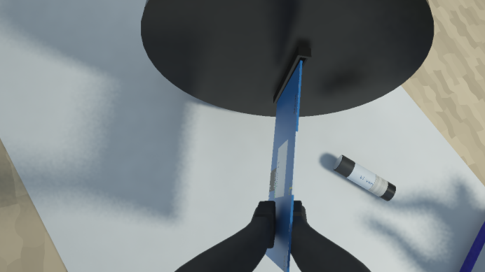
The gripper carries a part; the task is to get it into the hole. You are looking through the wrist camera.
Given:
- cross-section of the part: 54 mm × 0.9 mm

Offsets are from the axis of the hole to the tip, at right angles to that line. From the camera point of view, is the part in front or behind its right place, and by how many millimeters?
In front, 14.8 mm
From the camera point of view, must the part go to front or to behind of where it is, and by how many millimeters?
To behind, 14.8 mm
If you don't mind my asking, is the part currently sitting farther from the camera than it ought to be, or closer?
closer
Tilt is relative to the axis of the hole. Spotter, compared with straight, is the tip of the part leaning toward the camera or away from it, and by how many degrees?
Toward the camera, 3.5°
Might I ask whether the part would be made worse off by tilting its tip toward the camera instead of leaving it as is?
Yes
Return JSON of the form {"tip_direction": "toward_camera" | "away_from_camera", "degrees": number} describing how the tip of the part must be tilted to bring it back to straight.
{"tip_direction": "away_from_camera", "degrees": 3.5}
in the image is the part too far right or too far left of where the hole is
too far left
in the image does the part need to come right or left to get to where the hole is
right
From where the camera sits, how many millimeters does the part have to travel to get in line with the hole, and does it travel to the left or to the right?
1.0 mm, to the right
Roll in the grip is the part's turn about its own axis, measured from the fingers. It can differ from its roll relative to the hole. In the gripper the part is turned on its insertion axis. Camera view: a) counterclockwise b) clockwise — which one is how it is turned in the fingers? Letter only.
b
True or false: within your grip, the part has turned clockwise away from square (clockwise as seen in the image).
True
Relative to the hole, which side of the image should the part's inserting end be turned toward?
Left
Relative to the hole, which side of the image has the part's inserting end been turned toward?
Right
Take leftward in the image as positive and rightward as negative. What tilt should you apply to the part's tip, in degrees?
4.4°
